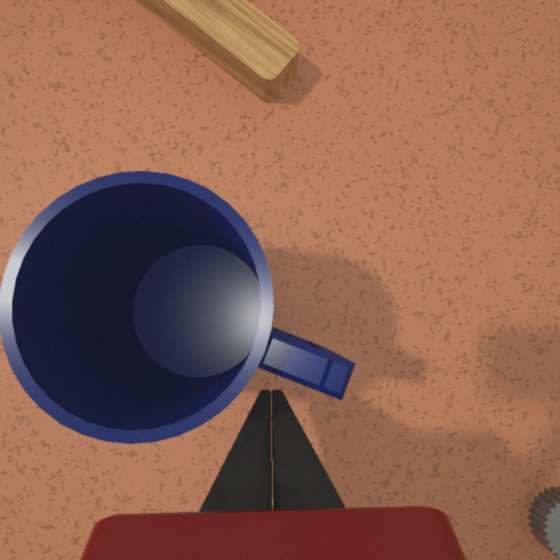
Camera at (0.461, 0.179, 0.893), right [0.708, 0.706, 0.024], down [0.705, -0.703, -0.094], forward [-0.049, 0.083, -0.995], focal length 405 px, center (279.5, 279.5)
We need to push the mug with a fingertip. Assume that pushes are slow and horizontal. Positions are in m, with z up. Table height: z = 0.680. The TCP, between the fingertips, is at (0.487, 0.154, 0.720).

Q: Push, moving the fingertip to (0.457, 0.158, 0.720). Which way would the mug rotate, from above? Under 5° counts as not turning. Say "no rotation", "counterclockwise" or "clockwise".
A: no rotation

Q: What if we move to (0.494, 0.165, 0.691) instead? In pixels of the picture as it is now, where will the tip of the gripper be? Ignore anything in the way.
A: (297, 384)
